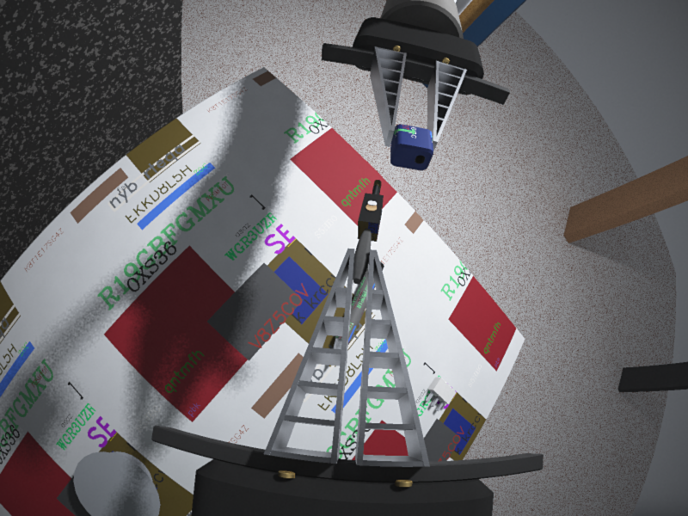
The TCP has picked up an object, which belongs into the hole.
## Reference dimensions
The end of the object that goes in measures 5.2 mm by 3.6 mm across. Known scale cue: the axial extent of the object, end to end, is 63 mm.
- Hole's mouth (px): (419, 159)
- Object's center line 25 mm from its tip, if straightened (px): (375, 225)
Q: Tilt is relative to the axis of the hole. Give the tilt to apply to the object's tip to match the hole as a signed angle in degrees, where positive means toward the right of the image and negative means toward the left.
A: -4°
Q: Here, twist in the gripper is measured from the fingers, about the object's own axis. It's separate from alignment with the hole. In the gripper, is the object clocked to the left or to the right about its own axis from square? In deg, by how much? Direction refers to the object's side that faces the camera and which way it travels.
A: Unclear from this view: somewhere between 24° left and 9° right. I'd look again from closer, or from another side.
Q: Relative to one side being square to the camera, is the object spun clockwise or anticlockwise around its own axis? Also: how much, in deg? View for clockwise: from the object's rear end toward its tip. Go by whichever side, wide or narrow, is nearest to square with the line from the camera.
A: Unclear from this view: probably between 16° clockwise and 17° anticlockwise. I'd look again from closer, or from another side.
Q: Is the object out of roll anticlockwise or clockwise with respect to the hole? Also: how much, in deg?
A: Hard to tell from this view: probably between 3° clockwise and 30° anticlockwise. I'd look again from closer, or from another side.
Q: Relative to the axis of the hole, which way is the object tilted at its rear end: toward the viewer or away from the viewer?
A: Toward
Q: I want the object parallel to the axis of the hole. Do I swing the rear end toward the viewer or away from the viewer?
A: Away
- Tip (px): (377, 183)
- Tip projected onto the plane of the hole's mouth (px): (378, 170)
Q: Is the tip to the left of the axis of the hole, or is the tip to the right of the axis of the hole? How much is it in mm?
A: 21.1 mm left
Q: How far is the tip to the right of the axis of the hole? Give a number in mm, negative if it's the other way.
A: -21.1
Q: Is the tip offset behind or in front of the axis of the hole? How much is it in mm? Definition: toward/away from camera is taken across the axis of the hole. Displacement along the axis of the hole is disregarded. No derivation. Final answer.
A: 9.1 mm behind
